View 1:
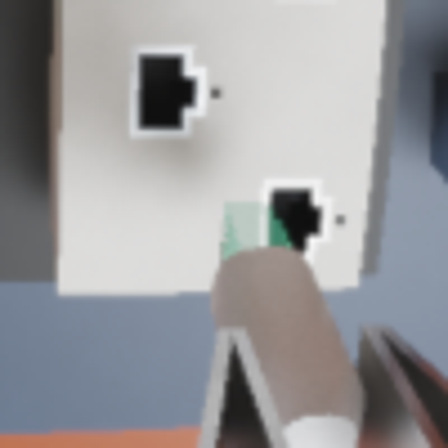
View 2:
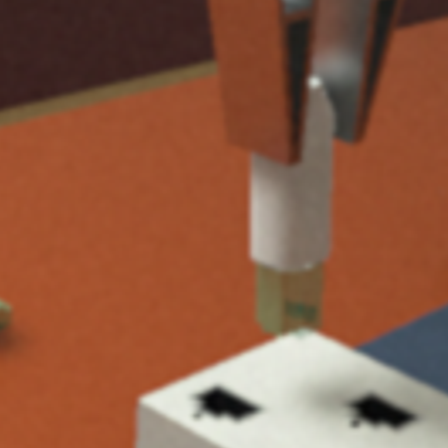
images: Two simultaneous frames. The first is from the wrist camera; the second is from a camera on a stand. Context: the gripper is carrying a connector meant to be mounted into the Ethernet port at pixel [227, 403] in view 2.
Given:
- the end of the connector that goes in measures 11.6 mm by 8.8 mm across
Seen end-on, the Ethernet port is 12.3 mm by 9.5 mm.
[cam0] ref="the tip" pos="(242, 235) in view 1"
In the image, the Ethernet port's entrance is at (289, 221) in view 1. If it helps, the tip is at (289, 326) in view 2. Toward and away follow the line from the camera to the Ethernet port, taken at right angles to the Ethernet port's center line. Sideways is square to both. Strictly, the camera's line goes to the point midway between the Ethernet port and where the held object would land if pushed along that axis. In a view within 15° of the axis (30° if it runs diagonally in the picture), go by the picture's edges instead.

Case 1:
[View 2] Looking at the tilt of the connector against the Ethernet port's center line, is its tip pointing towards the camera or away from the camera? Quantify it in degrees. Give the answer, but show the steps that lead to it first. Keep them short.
If it were straight, the connector would be seen about 63° from end-on
It's seen about 66° from end-on
Its rear end leans 66 - 63 = 3° away from the camera, so its tip points towards the camera
=> 3 degrees towards
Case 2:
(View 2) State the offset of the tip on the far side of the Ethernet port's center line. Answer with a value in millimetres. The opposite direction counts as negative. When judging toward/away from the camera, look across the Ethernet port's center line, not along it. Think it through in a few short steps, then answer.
View 2: tip at (289, 326), Ethernet port at (227, 403)
View 1: tip at (242, 235), Ethernet port at (289, 221)
Let g be the gap along the axis, d the offset away from view 2's camera, and s the offset to the right in view 2
s ≈ 10.9 mm
In view 2 it looks 16.4 mm out along the axis: 0.87 g + 0.5 d - 0.01 s = 16.4
In view 1 it looks -7.2 mm across the axis (right is positive): -0.98 d - 0.19 s = -7.2
Solving: g = 16.0 mm, d = 5.2 mm
=> 5.2
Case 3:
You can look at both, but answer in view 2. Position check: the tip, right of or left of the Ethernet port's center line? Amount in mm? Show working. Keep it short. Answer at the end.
Tip at (289, 326), Ethernet port at (227, 403)
Gap along the axis ≈ 16.1 mm
Pushed straight in, it lands at (282, 395)
Its miss has a component of 54.0 px right
Scale that way ≈ 4.94 px/mm
Offset = 54.0 / 4.94 = 10.9 mm
=> 10.9 mm right
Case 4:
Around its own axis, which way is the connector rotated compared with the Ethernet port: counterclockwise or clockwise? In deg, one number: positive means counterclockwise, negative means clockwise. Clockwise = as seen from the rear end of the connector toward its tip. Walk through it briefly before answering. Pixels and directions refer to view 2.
Across its tip, its midline runs from (267, 318) to (311, 334)
Matched to the Ethernet port, that would run from (267, 318) to (311, 334)
So it's rolled about 0°
=> 0
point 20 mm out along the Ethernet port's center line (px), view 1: (317, 274)
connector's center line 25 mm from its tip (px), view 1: (275, 328)
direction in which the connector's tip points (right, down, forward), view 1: [-0.01, -0.35, 0.94]
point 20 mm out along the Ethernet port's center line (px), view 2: (234, 316)
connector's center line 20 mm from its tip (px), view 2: (290, 233)
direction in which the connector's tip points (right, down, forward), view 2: [0.06, 0.91, 0.42]
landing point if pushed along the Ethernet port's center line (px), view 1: (224, 194)
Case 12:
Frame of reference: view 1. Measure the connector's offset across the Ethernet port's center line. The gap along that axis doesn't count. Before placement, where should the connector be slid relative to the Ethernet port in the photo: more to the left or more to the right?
It should be slid more to the right.
